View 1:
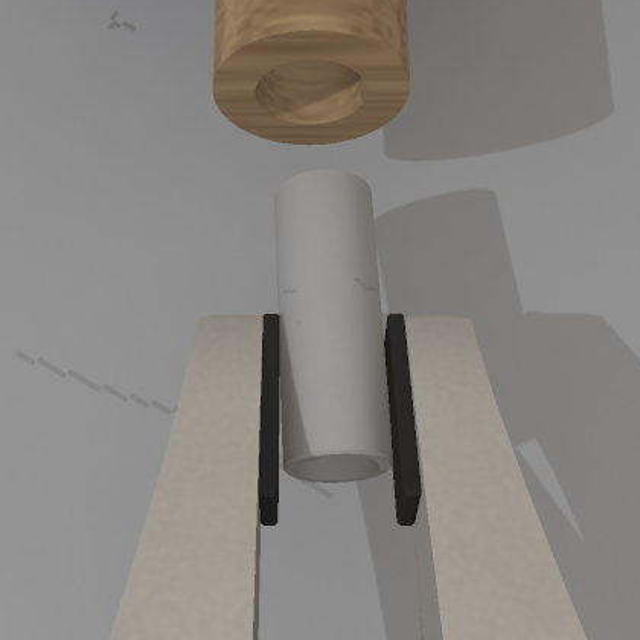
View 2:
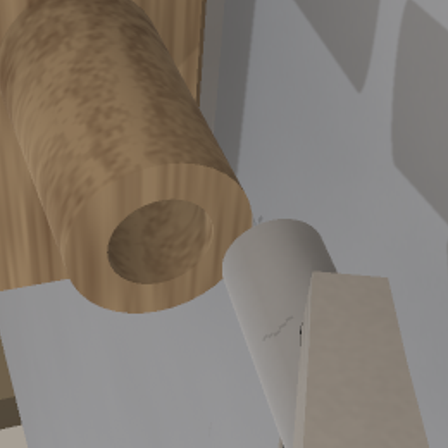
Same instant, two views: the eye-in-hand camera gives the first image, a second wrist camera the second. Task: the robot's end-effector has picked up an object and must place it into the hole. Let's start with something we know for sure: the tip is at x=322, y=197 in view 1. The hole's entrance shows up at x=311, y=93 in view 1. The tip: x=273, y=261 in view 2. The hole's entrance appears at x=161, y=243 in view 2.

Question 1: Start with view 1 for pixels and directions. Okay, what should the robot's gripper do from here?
Tilt the object's tail end 2° to the left and 6° away from the viewer, pivoting on its tip. Move the object 1.1 mm to the left and 9.1 mm toward the viewer. Then push it straight in.
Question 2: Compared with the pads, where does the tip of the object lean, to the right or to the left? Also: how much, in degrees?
2° left
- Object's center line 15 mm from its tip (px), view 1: x=330, y=329
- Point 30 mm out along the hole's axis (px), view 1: x=313, y=396
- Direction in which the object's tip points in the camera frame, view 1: [-0.04, -0.93, 0.38]
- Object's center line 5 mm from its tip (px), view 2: x=288, y=296
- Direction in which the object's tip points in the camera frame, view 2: [-0.28, -0.75, 0.60]
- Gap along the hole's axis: 6.3 mm
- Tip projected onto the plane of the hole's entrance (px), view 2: x=250, y=217
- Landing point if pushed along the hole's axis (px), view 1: x=322, y=143
